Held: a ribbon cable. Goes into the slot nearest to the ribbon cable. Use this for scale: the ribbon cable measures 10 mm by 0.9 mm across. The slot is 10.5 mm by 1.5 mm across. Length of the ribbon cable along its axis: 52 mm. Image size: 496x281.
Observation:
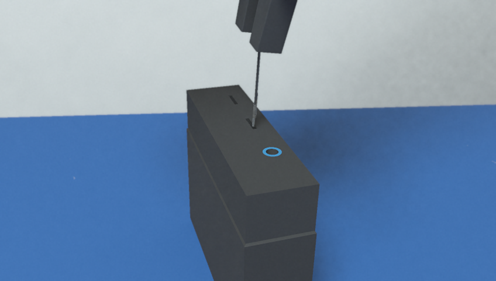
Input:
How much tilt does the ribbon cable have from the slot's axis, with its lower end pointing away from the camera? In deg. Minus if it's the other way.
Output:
6
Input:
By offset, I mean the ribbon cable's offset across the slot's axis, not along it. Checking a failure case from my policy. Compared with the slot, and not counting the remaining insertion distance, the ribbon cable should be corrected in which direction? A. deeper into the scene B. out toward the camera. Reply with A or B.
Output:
A
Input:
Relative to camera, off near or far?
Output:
Near
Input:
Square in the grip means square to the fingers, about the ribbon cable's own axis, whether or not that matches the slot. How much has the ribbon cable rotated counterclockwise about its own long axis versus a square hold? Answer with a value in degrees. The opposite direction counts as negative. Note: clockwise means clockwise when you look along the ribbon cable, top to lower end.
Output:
-23
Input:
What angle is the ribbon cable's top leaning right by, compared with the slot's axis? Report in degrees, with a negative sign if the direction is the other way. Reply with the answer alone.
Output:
2
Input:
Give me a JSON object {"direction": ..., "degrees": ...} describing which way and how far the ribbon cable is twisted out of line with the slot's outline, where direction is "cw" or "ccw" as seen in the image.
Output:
{"direction": "cw", "degrees": 23}
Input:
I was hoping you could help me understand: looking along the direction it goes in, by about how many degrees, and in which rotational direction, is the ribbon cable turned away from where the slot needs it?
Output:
23° clockwise
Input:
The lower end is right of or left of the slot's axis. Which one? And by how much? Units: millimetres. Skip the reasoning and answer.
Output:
right, 1.3 mm
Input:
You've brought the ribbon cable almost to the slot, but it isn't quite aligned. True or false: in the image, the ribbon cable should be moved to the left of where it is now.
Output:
True
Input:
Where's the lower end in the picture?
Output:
(254, 120)
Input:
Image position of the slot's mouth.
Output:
(250, 123)
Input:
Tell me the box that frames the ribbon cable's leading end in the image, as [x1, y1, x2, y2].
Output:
[251, 113, 256, 126]
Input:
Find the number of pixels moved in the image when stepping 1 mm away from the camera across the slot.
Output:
1.1
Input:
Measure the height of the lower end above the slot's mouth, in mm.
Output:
2.2 mm
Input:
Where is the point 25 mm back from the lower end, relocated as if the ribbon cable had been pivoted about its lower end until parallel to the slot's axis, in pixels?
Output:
(255, 61)
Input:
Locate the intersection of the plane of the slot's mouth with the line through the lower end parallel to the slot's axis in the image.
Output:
(254, 124)
